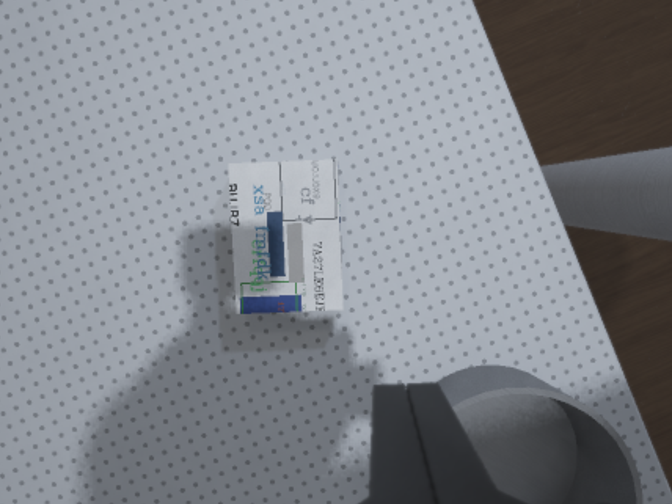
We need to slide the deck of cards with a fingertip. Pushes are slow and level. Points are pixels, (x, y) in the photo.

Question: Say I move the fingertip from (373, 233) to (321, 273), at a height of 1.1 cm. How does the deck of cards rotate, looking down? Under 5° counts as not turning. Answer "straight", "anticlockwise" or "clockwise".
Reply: clockwise
